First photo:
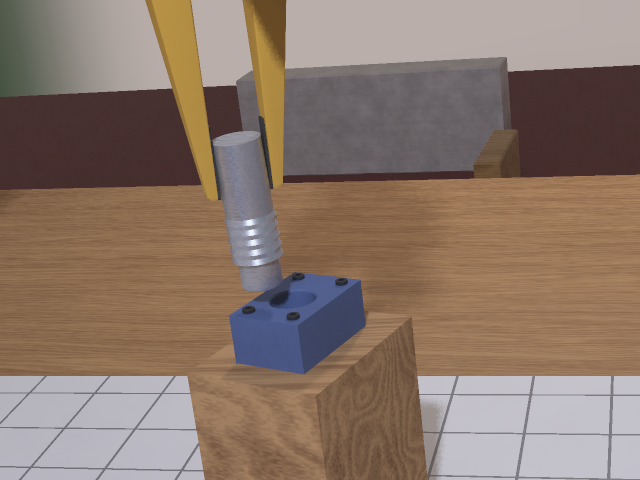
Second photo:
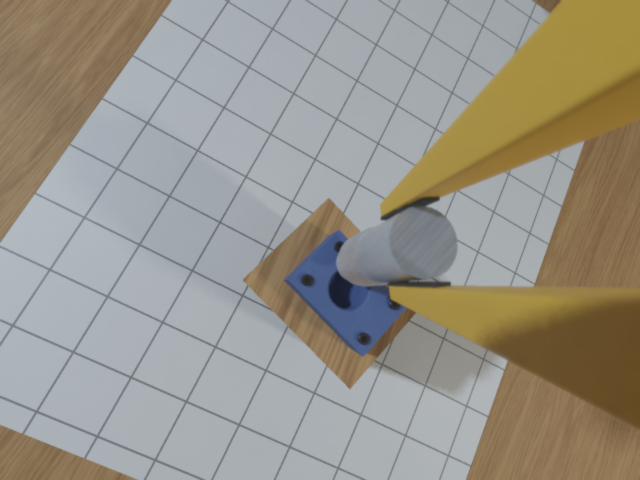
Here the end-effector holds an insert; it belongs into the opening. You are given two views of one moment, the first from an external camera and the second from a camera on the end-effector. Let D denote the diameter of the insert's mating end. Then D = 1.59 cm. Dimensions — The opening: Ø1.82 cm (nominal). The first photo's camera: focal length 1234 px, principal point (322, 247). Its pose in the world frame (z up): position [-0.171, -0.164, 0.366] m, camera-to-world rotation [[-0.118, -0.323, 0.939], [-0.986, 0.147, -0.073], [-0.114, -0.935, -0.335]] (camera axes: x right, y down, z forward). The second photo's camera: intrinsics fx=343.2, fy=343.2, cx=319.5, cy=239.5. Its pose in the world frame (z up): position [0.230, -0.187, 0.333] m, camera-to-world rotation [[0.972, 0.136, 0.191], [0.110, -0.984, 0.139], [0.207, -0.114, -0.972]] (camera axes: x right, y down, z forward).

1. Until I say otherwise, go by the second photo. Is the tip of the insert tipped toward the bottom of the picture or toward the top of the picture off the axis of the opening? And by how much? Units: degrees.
Down, 2°
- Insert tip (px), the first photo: (262, 284)
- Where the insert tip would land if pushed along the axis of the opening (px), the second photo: (348, 264)
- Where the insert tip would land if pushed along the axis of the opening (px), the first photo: (265, 304)

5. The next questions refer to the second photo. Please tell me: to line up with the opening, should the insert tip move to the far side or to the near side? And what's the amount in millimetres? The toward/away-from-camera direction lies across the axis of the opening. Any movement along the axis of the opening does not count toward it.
Near side, 0.2 mm
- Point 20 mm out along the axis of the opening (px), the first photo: (286, 250)
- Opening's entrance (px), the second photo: (349, 288)
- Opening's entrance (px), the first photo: (292, 298)
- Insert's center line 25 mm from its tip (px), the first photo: (251, 223)
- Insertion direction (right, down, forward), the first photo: [0.11, 0.94, 0.34]
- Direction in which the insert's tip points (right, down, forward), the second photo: [-0.20, 0.16, 0.97]
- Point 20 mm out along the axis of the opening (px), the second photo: (364, 289)
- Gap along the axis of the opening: 8.4 mm
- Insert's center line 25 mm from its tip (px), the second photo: (376, 256)
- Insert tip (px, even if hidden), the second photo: (354, 263)
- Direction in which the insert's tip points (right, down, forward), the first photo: [0.15, 0.93, 0.35]

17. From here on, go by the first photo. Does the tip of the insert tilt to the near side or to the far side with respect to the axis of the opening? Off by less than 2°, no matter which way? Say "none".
none
